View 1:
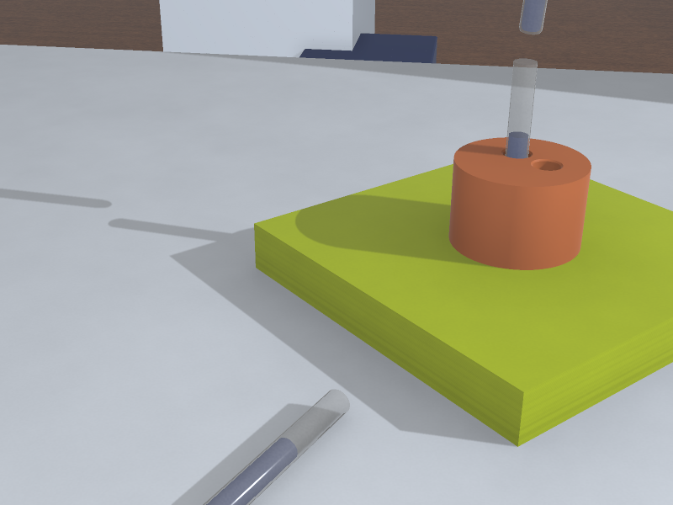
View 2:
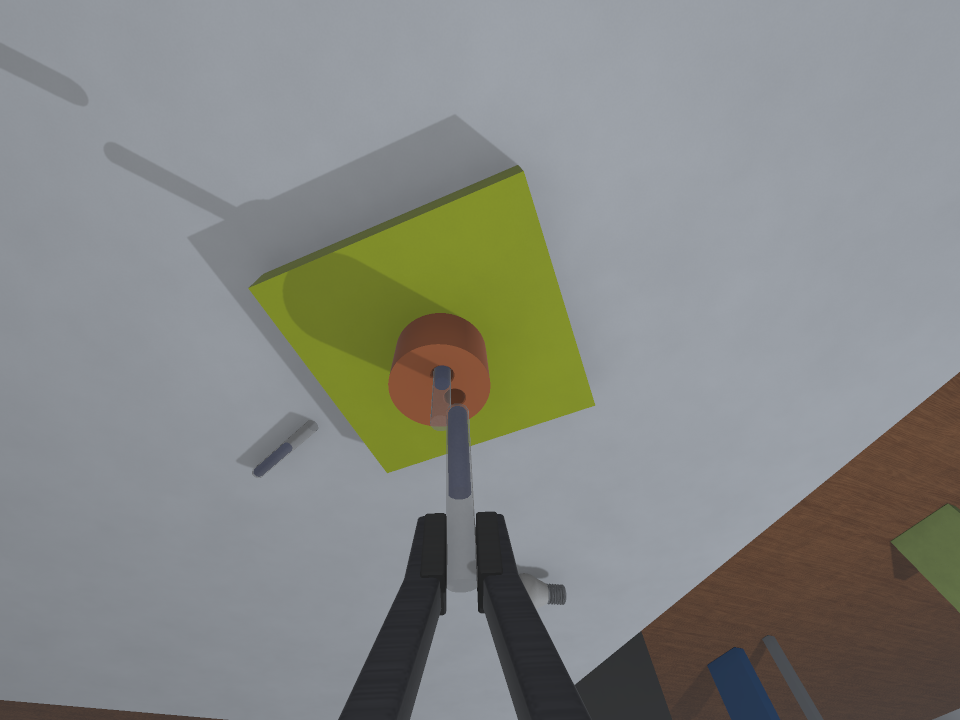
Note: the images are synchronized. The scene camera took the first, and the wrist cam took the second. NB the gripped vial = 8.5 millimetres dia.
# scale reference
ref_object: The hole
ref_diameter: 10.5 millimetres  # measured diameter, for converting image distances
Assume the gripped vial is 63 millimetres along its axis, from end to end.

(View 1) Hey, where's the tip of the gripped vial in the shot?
(530, 30)

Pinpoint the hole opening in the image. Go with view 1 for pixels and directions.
(546, 164)

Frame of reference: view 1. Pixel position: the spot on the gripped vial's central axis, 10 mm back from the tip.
(534, 4)

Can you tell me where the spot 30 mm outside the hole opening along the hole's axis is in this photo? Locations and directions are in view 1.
(555, 84)

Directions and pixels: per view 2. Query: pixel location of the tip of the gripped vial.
(457, 410)

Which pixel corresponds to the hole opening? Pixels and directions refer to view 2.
(454, 397)

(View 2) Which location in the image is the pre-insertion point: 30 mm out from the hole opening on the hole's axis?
(454, 439)

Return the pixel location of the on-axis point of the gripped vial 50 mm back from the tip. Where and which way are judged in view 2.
(461, 537)

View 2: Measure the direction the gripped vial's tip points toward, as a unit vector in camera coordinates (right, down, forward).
[-0.06, -0.64, 0.76]

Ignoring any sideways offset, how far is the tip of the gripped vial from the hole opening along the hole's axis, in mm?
42.5 mm

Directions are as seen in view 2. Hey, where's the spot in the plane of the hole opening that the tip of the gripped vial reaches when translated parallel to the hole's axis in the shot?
(456, 352)

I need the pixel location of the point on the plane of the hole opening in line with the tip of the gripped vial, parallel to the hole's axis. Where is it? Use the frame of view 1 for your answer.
(519, 139)

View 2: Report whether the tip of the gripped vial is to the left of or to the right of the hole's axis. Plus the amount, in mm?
right, 1.3 mm

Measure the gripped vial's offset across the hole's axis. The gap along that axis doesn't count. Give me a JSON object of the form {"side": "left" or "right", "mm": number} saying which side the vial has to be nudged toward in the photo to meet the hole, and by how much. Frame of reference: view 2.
{"side": "left", "mm": 1.3}

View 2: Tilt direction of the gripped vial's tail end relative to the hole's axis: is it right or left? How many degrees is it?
right, 1 deg

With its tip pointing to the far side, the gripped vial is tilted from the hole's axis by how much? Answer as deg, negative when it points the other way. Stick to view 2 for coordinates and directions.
-8

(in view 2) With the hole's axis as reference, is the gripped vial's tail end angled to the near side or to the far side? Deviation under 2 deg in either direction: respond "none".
far side

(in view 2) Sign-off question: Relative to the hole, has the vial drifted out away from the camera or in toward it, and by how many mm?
In toward the camera, 26.7 mm

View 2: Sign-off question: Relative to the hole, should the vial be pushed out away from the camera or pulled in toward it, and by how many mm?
Out away from the camera, 26.7 mm

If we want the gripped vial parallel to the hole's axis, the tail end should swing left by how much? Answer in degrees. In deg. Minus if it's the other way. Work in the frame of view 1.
4

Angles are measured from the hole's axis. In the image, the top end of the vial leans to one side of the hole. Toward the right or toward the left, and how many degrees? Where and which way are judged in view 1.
Toward the right, 4°

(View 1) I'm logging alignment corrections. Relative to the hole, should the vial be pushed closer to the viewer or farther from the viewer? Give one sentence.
It should be pushed closer to the viewer.
